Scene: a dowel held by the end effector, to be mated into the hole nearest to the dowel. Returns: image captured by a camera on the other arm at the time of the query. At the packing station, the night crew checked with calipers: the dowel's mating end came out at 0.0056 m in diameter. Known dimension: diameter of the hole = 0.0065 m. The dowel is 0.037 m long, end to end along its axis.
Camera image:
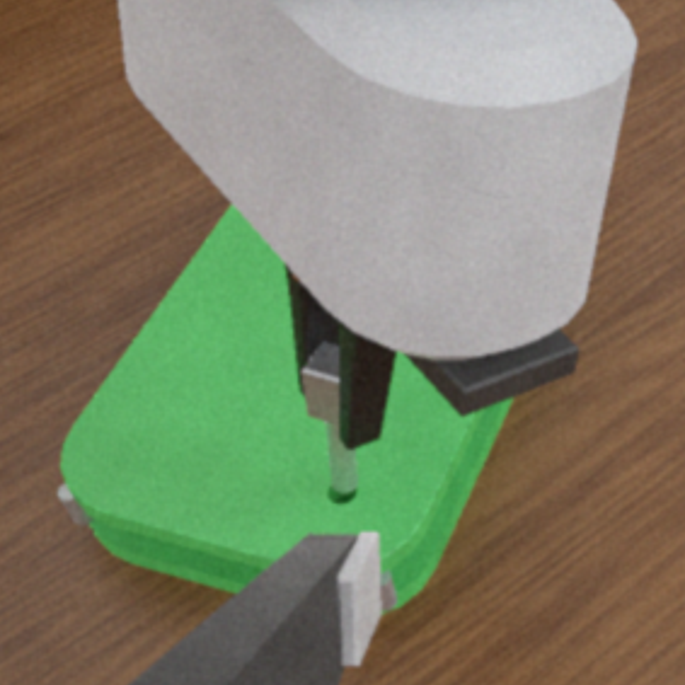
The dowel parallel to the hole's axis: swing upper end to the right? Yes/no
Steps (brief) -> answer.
Lower end at (345, 484)
30 mm back along its center line: (335, 386)
If it were straight, that would be at (319, 394)
The difference has a component of 17.5 px to the right
At about 5.16 px/mm, that's 17.5 / 5.16 = 3.4 mm
Its upper end leans asin(3.4 / 30) = 7° that way, so its lower end points to the left
So: no

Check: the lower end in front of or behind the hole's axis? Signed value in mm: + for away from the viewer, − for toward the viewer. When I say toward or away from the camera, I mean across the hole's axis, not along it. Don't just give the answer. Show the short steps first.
Lower end at (345, 484), hole at (342, 492)
Gap along the axis ≈ 1.2 mm
Pushed straight in, it lands at (346, 487)
Its miss has a component of 3.5 px away from the viewer
Scale that way ≈ 3.68 px/mm
Offset = 3.5 / 3.68 = 1.0 mm
So: 1.0

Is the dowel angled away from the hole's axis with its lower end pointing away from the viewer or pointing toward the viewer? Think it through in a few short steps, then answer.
Lower end at (345, 484)
30 mm back along its center line: (335, 386)
If it were straight, that would be at (319, 394)
The difference has a component of 4.0 px away from the viewer
At about 3.81 px/mm, that's 4.0 / 3.81 = 1.0 mm
Its upper end leans asin(1.0 / 30) = 2° that way, so its lower end points toward the viewer
So: toward
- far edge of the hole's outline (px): (339, 480)
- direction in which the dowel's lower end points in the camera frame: [-0.08, 0.65, 0.76]
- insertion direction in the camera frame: [0.02, 0.59, 0.80]
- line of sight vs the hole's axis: 37°
